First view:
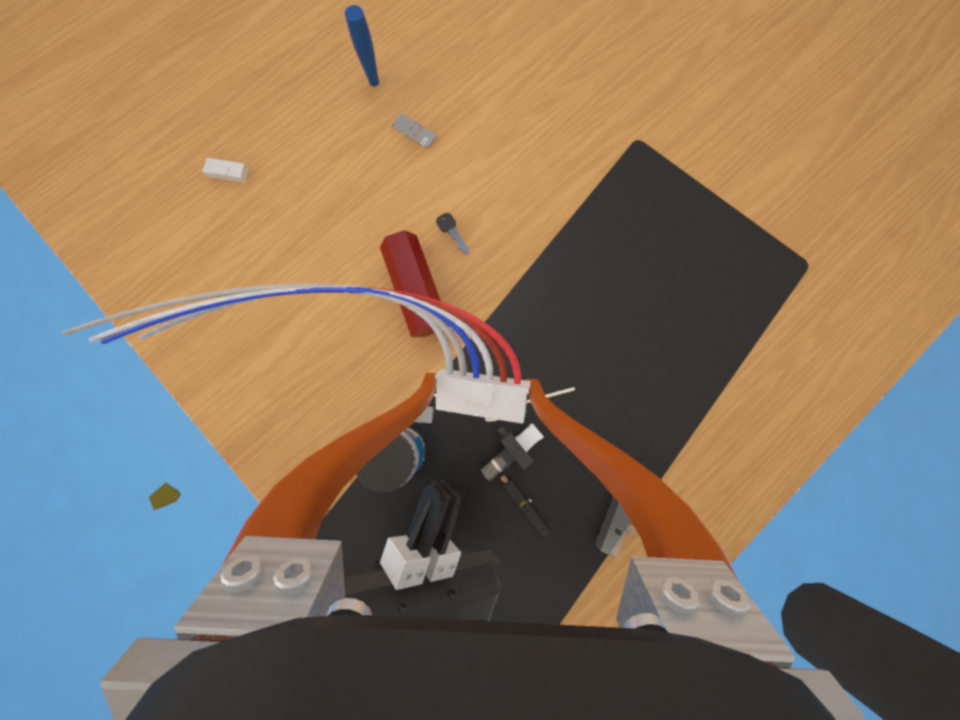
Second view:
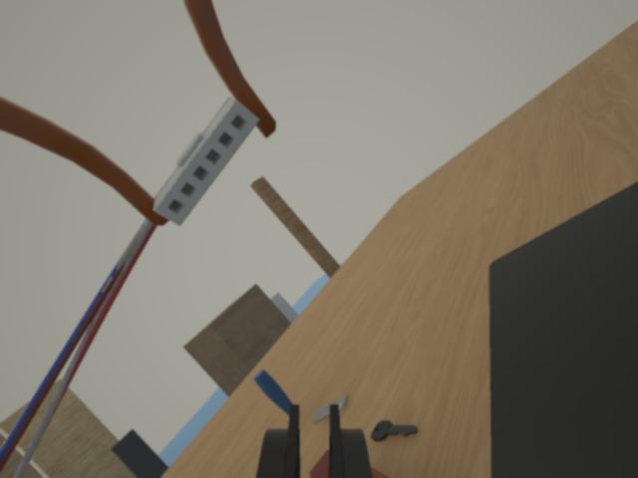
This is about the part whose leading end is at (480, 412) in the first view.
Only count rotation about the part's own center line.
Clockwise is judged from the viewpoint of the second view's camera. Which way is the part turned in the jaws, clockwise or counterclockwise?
Counterclockwise
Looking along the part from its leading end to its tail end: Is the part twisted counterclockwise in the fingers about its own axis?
Yes
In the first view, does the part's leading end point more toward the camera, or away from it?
Away
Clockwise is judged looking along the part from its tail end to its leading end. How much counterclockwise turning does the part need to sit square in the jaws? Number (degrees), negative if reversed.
12
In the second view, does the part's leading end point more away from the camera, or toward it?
Toward
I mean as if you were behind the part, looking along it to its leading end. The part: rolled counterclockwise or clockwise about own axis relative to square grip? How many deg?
Clockwise, 12 deg
